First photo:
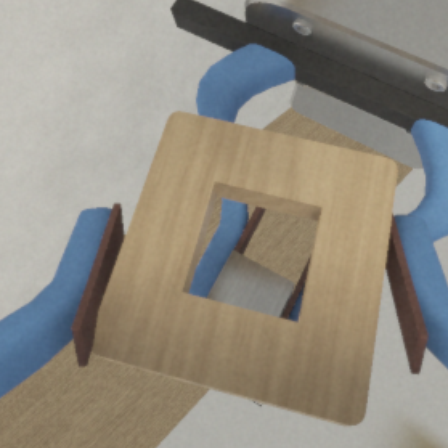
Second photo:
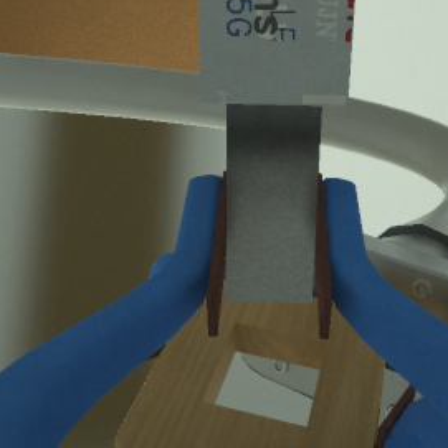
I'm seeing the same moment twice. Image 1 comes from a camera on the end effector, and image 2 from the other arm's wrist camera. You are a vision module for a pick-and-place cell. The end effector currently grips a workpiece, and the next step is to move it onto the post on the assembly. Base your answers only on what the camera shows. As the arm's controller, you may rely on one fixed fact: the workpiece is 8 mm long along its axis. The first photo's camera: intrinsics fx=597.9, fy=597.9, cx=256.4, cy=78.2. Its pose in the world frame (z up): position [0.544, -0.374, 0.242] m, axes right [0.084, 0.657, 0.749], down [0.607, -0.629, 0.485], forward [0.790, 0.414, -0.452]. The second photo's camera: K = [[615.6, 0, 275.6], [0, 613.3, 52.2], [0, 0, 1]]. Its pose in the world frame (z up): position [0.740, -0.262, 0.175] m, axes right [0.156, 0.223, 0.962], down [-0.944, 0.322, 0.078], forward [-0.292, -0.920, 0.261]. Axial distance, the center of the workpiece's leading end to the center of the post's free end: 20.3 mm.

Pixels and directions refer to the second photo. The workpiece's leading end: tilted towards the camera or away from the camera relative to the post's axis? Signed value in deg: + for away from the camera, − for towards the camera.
-1.8

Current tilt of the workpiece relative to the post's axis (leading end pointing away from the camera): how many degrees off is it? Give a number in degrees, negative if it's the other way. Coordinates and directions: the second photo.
-1.8

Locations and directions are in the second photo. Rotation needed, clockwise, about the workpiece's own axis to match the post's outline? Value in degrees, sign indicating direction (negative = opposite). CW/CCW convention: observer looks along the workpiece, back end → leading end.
14.1

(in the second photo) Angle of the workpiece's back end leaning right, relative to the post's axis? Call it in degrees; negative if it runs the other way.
0.6

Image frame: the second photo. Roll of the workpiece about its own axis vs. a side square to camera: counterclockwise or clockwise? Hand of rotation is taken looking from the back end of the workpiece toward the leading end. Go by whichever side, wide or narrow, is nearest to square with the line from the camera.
Counterclockwise

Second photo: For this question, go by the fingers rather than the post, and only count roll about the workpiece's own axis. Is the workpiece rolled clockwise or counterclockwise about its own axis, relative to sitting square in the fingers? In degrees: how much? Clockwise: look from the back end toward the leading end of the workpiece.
12.6° clockwise

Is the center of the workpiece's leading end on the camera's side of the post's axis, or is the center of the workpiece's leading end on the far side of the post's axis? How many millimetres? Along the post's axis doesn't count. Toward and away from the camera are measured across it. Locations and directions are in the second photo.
2.5 mm to the camera's side

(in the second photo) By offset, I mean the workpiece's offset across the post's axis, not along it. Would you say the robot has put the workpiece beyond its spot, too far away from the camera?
No

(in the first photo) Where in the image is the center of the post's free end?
[247, 298]

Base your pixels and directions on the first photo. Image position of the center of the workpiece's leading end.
[254, 259]

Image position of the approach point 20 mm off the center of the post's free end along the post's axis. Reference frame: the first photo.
[247, 273]

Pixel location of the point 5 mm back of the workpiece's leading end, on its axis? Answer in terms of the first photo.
[254, 252]

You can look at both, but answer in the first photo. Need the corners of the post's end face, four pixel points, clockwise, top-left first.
[232, 249], [295, 283], [262, 351], [197, 314]

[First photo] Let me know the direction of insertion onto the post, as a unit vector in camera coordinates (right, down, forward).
[-0.02, 0.54, 0.84]

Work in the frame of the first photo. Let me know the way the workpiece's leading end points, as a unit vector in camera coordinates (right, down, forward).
[-0.01, 0.51, 0.86]

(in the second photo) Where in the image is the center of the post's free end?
[270, 273]

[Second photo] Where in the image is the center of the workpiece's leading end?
[267, 369]

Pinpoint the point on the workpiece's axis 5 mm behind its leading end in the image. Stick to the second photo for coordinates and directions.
[267, 389]

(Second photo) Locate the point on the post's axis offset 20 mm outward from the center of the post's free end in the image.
[268, 358]

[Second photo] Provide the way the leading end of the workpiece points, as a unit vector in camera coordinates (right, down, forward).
[0.01, -0.94, -0.35]

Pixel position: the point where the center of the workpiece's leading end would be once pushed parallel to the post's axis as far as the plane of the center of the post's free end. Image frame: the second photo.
[269, 283]

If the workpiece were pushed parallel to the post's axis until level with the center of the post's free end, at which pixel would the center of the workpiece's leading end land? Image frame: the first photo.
[252, 287]
